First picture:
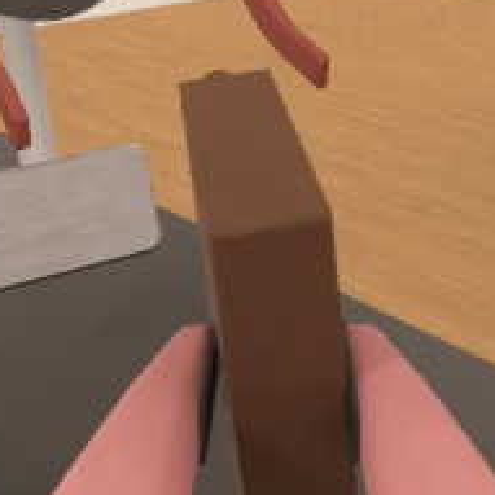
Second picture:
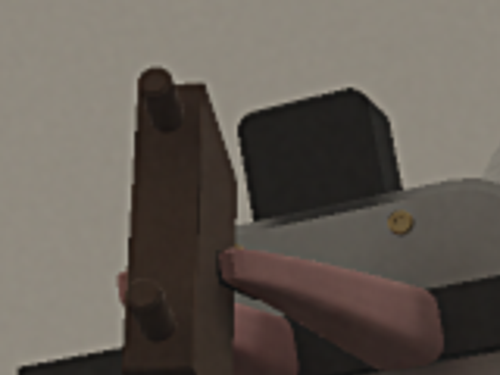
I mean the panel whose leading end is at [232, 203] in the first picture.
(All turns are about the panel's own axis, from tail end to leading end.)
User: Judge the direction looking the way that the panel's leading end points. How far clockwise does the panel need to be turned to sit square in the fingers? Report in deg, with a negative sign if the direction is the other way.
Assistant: +5
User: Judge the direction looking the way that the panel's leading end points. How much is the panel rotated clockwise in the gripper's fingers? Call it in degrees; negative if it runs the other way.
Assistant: -5
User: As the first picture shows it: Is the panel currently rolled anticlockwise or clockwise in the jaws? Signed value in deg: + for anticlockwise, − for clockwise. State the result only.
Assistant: +5
